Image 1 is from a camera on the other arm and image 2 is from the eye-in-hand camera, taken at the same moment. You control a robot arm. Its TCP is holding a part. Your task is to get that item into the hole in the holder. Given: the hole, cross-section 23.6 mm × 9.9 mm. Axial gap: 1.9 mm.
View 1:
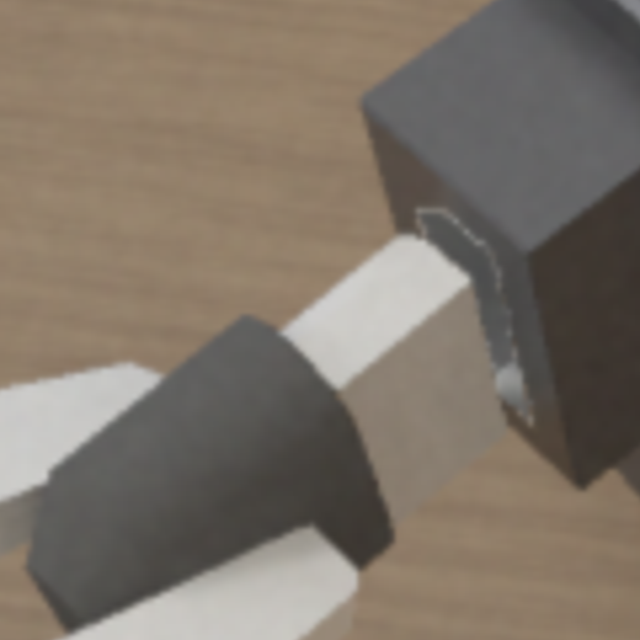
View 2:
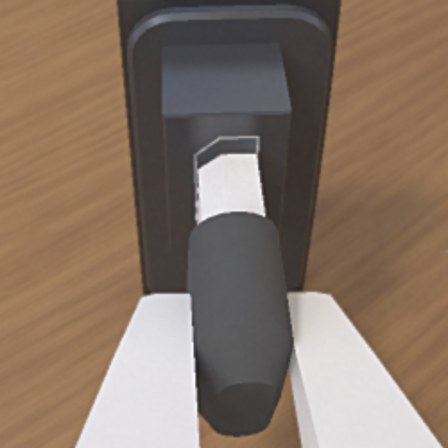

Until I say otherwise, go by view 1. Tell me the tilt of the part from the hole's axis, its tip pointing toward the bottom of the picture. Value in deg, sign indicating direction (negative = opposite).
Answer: -2
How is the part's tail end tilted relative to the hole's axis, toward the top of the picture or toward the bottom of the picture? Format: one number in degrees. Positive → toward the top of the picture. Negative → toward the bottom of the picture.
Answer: -2
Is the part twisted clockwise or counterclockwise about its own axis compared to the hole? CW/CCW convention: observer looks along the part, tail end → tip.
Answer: clockwise
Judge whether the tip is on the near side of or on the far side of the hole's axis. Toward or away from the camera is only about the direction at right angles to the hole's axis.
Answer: far side
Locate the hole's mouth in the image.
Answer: (473, 307)
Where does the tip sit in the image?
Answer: (454, 324)
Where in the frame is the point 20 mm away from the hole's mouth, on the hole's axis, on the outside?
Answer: (286, 450)
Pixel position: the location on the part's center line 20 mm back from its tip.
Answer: (272, 474)
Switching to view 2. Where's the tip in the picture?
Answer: (223, 200)
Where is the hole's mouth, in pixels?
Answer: (225, 188)
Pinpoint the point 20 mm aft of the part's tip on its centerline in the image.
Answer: (233, 295)
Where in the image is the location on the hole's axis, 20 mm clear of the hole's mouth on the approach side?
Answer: (232, 280)
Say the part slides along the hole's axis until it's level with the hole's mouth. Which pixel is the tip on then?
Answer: (222, 191)
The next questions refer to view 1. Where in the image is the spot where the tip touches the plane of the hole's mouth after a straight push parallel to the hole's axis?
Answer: (472, 311)
